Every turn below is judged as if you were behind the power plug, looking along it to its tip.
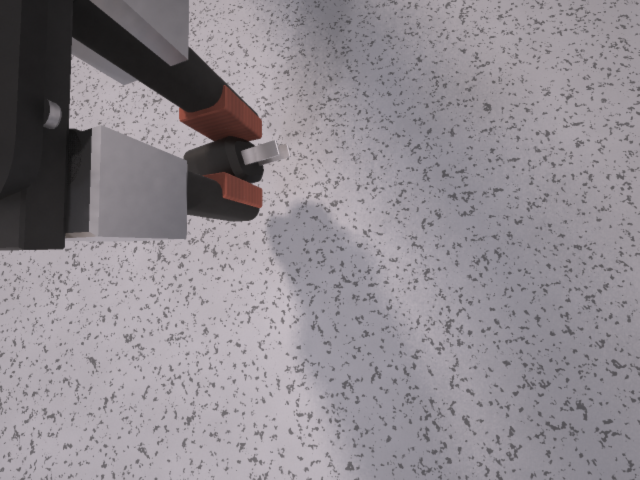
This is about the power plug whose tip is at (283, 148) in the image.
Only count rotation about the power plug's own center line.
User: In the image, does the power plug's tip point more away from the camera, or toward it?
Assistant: toward
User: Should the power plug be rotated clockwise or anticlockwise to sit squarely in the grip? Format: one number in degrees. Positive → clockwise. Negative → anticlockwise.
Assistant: -19.5
